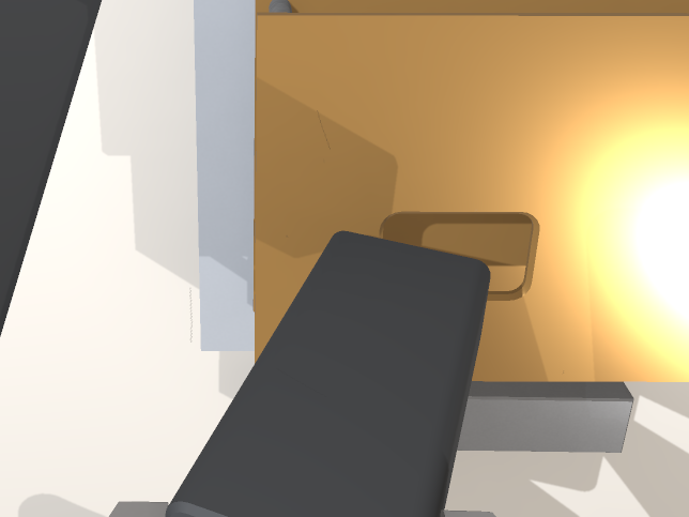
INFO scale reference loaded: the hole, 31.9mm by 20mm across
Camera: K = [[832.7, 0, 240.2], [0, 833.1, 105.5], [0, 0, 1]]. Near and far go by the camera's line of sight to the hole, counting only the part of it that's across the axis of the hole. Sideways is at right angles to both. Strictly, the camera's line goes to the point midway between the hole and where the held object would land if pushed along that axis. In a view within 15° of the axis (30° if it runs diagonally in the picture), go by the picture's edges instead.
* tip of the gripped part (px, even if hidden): (405, 285)
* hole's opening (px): (456, 257)
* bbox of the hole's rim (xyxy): [379, 215, 537, 296]
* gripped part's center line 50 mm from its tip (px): (337, 457)
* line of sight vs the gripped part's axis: 32 degrees
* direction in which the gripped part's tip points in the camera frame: [0.37, -0.31, 0.88]
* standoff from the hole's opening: 14.4 mm
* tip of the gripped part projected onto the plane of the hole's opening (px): (393, 247)
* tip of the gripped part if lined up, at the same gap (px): (473, 295)
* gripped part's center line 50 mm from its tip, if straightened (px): (468, 485)
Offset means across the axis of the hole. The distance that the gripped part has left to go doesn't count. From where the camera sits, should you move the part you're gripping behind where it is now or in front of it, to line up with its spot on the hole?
Behind
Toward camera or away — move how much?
7.4 mm away from the camera.
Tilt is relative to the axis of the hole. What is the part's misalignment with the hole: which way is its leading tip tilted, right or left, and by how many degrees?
Right, 19 degrees
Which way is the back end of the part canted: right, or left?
It's canted left.
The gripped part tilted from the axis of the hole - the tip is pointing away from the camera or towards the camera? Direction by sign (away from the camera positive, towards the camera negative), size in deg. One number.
10
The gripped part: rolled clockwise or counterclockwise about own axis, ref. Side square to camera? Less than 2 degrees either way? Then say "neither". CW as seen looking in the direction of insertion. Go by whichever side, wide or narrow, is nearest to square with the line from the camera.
counterclockwise
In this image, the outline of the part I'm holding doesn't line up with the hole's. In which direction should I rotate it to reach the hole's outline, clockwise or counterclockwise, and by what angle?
Counterclockwise, 2°.
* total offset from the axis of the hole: 14.0 mm
